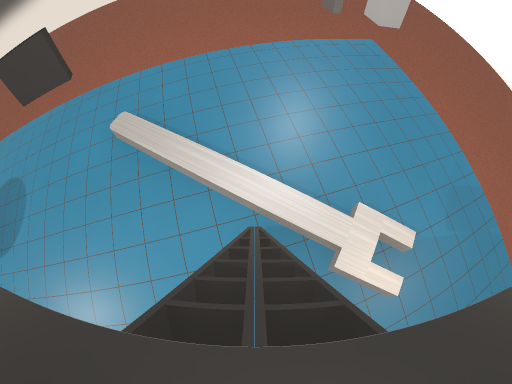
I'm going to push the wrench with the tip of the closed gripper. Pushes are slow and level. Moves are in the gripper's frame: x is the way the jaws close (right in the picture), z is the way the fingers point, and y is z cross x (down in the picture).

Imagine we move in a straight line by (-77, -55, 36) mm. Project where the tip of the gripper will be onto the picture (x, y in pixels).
(155, 153)

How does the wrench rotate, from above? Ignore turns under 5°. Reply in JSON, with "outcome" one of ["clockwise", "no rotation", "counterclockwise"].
{"outcome": "no rotation"}

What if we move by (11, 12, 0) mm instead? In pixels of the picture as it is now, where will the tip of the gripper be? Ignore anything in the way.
(271, 257)
